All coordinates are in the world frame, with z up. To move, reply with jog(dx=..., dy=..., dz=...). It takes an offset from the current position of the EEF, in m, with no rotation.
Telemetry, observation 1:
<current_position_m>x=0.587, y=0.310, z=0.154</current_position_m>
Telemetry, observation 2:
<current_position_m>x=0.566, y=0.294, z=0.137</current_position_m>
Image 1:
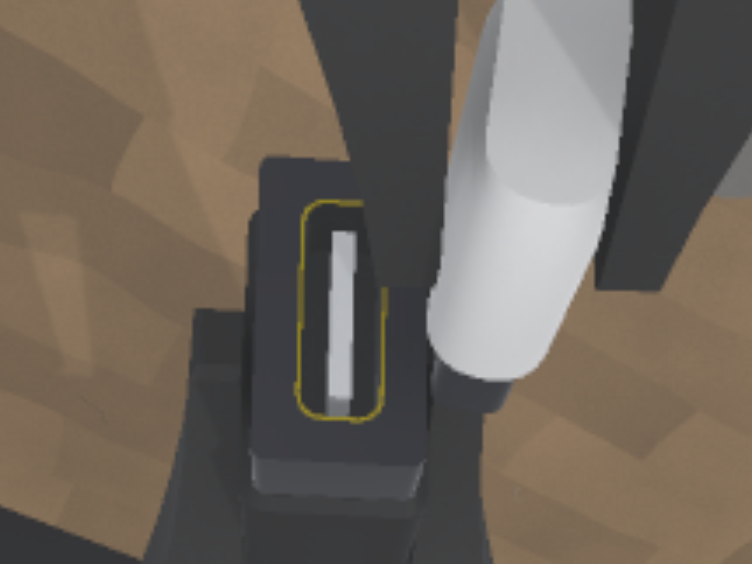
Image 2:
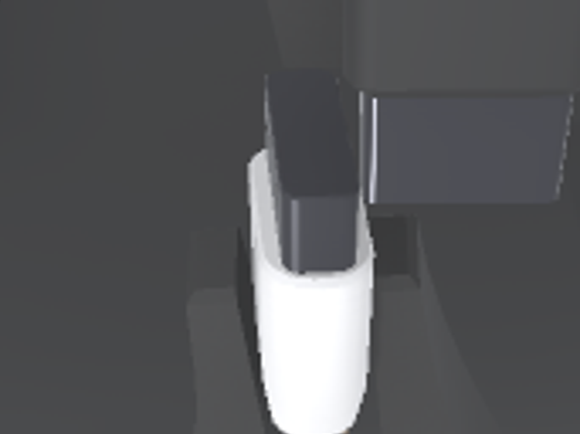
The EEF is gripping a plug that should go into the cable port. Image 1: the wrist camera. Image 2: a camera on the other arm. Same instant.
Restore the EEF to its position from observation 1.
jog(dx=0.021, dy=0.016, dz=0.017)
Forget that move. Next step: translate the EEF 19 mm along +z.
jog(dx=0.000, dy=0.000, dz=0.019)
